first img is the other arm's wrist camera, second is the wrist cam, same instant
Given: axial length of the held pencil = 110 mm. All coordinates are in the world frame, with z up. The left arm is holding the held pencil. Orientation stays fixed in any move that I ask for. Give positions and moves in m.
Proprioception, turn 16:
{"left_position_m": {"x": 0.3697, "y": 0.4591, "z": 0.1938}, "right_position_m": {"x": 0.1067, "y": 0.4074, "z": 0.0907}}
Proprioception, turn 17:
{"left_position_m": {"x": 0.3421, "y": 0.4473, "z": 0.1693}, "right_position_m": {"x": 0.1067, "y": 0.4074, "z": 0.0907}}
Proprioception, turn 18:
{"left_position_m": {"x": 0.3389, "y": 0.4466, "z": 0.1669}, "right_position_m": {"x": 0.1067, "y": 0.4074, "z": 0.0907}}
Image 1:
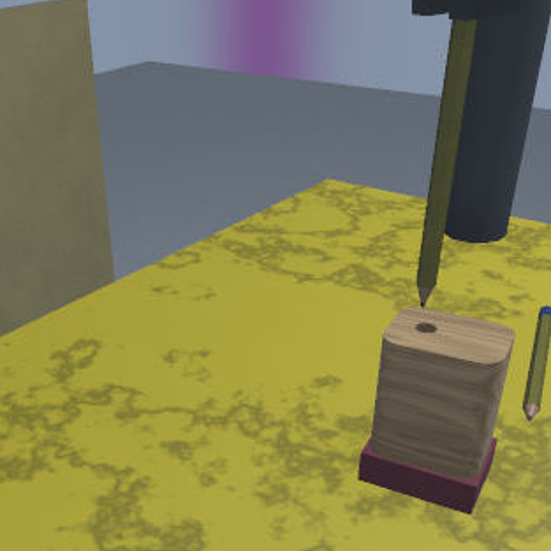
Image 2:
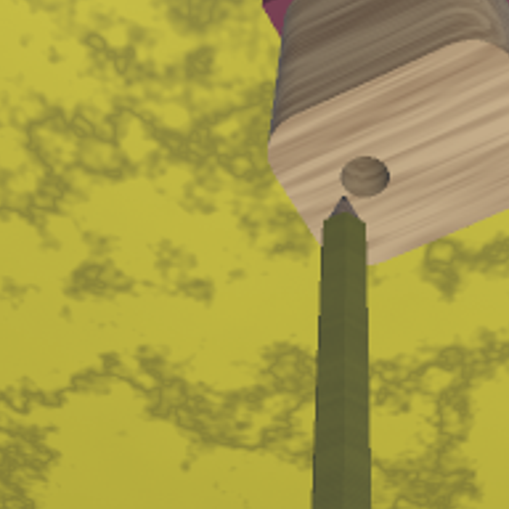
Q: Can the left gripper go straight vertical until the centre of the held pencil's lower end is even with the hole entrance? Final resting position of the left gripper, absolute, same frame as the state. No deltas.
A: {"x": 0.3389, "y": 0.4466, "z": 0.1600}
